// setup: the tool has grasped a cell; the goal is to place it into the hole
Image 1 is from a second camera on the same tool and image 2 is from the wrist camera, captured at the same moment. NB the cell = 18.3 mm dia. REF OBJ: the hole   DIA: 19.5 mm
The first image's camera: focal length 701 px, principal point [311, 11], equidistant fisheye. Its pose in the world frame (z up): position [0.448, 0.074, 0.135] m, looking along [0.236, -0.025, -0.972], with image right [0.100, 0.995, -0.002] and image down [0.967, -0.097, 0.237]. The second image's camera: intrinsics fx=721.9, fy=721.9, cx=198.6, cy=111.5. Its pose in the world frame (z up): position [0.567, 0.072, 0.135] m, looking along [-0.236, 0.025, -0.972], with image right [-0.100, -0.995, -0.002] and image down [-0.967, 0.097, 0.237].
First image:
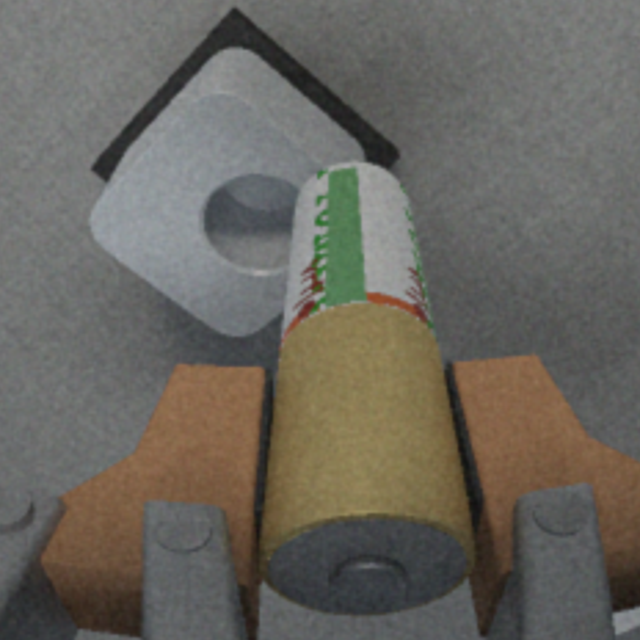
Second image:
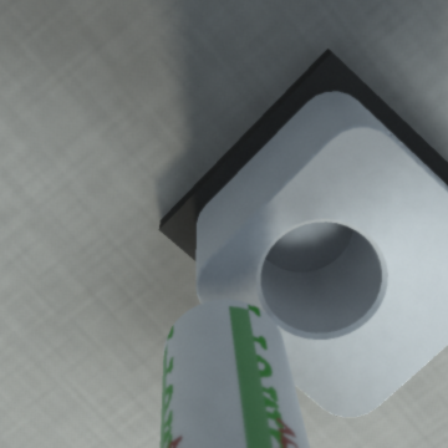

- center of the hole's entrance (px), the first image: [258, 227]
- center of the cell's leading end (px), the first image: [352, 212]
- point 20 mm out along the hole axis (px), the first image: [249, 295]
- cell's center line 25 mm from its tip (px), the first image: [357, 305]
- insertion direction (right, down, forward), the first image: [0.00, -0.24, 0.97]
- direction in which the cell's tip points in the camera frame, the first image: [0.03, -0.22, 0.97]
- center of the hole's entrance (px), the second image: [322, 280]
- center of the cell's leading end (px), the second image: [224, 352]
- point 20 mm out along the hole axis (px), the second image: [346, 350]
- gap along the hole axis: 8 mm
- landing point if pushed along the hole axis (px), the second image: [222, 324]
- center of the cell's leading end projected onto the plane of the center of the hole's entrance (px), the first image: [350, 188]
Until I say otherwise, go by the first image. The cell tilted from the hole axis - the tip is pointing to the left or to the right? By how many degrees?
2 deg right
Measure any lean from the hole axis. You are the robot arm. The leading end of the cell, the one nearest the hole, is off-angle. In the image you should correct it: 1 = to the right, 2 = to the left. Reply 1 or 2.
2
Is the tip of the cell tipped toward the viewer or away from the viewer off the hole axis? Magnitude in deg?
1 deg away
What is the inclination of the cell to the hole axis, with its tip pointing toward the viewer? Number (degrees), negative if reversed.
-1
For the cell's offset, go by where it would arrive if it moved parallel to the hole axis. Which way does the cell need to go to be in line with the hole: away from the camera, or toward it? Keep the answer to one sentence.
It needs to go away from the camera.
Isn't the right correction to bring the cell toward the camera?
No
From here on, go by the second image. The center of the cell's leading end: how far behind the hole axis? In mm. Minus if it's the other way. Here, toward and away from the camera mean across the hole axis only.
4
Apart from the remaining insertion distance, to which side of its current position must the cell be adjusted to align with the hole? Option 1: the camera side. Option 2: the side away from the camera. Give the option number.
1
